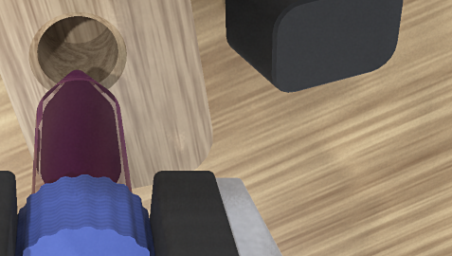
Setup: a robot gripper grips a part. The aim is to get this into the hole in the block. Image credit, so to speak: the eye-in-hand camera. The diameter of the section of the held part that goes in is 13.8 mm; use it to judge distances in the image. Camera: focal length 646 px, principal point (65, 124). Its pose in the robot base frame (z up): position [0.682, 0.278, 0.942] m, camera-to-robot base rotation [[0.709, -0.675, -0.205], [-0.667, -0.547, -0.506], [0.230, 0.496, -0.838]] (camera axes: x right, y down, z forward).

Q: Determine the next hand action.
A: It's lined up and straight, so slide it straight in.
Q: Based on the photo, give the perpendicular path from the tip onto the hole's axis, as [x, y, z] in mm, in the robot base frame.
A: [0.2, -0.2, 0.1]
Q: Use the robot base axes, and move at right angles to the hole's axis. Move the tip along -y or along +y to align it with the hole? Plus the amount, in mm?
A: -y, 0.2 mm
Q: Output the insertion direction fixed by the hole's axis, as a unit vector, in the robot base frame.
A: [0.21, -0.11, -0.97]
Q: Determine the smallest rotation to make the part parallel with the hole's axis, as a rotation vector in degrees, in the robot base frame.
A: [0, 0, 0]
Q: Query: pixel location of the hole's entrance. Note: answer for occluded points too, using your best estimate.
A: (77, 57)
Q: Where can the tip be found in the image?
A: (77, 78)
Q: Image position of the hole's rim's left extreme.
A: (36, 58)
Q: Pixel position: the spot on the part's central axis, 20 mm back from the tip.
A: (79, 144)
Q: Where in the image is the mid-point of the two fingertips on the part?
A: (83, 235)
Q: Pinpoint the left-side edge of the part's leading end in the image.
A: (67, 78)
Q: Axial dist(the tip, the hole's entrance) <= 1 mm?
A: no
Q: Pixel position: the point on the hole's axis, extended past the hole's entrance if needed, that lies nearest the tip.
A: (78, 78)
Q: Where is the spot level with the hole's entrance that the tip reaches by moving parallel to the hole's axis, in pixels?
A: (76, 57)
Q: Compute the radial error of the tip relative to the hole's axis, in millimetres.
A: 0.3 mm
